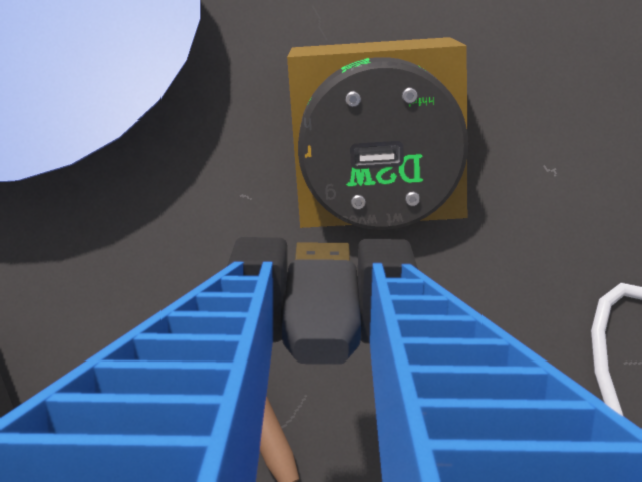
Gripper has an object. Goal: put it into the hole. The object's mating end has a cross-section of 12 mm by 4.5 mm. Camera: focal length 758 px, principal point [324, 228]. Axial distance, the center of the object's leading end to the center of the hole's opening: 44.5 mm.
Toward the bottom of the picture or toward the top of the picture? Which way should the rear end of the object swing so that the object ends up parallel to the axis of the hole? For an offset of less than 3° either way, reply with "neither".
up
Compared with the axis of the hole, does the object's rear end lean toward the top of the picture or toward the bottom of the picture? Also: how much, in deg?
5.3° down
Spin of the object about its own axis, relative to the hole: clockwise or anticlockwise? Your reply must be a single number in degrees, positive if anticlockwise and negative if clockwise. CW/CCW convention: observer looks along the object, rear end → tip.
-4.5
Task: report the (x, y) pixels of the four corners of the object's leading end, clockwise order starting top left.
[296, 241], [349, 242], [348, 260], [296, 259]
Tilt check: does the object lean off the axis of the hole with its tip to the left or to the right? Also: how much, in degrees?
0.0°
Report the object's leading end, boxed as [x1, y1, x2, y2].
[296, 241, 349, 260]
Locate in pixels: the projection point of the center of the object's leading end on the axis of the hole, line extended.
[389, 199]
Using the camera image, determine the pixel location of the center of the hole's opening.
[377, 154]
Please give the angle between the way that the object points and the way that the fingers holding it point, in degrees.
5.3
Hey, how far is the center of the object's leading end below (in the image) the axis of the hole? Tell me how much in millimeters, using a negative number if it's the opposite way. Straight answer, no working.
12
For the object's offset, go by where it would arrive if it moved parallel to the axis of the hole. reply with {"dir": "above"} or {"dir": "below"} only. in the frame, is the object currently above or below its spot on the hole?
{"dir": "below"}
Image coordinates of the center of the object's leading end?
[322, 251]
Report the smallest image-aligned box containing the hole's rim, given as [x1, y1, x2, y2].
[354, 144, 399, 165]
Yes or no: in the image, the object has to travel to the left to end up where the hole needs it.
No
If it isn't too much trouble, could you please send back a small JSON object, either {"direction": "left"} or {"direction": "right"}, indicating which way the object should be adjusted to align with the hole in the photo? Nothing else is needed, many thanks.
{"direction": "right"}
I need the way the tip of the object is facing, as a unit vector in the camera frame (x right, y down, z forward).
[0.00, -0.40, 0.92]
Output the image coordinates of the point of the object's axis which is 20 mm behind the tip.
[322, 293]
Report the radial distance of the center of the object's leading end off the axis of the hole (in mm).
20
